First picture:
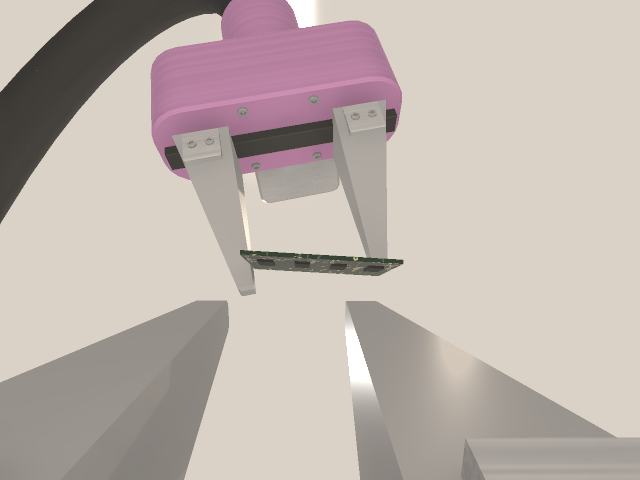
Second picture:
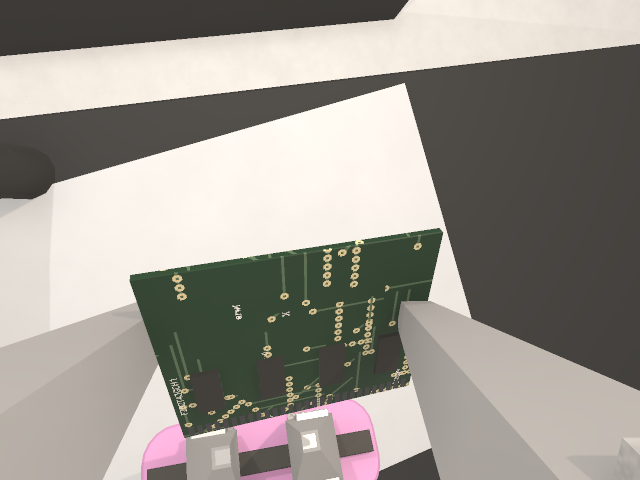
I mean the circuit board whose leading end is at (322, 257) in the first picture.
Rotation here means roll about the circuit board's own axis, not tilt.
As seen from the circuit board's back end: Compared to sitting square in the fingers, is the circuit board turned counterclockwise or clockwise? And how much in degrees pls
counterclockwise, 14°

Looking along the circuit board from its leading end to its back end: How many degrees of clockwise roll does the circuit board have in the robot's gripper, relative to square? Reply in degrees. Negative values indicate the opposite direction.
14

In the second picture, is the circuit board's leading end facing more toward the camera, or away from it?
away
